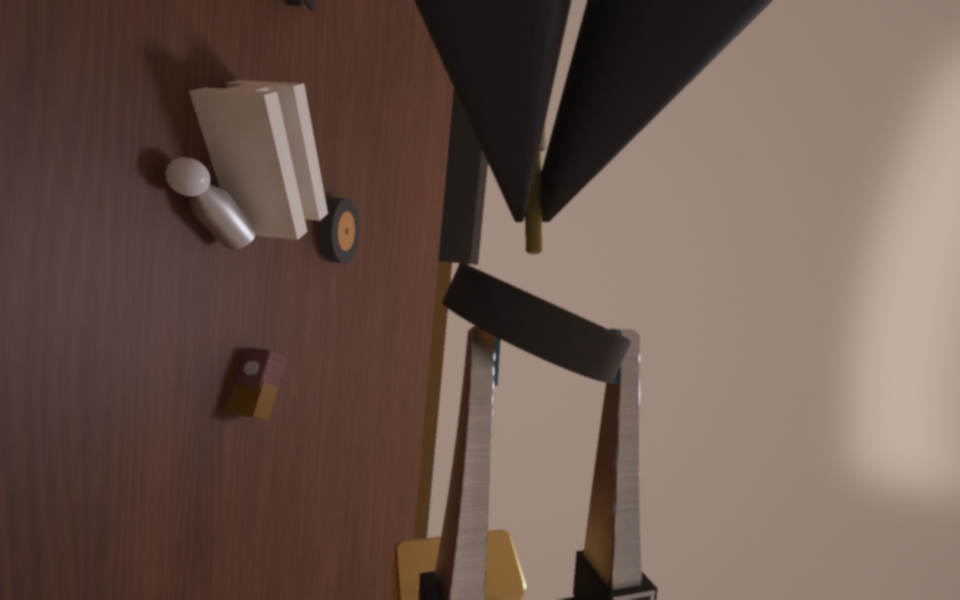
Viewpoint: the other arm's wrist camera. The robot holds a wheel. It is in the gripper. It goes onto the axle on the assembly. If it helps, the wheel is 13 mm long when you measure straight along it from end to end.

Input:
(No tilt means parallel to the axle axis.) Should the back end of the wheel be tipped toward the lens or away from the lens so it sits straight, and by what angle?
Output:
Toward the lens, 8°

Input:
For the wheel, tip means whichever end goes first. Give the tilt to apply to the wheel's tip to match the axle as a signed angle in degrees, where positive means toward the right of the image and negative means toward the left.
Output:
-26°

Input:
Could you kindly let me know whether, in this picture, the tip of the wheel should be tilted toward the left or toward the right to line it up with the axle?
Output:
The tip should be tilted toward the left.

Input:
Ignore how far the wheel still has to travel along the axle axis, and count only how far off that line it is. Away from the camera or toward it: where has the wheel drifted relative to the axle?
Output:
Toward it

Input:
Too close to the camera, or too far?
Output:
Too close.

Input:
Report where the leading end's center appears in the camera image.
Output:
[544, 299]

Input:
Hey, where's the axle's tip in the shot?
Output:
[533, 252]

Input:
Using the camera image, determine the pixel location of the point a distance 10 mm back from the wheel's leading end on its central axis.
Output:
[529, 330]

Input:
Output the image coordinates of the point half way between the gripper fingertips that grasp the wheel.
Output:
[558, 328]

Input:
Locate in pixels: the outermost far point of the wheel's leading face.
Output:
[547, 300]

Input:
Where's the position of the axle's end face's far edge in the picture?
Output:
[534, 254]

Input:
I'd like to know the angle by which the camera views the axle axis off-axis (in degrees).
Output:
77°

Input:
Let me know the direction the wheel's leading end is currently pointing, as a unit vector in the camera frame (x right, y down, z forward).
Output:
[0.42, -0.91, -0.07]

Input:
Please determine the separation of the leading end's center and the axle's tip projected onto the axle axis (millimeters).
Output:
14 mm

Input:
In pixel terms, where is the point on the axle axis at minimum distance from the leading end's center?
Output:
[534, 300]

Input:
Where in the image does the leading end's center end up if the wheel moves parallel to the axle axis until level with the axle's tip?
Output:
[543, 250]
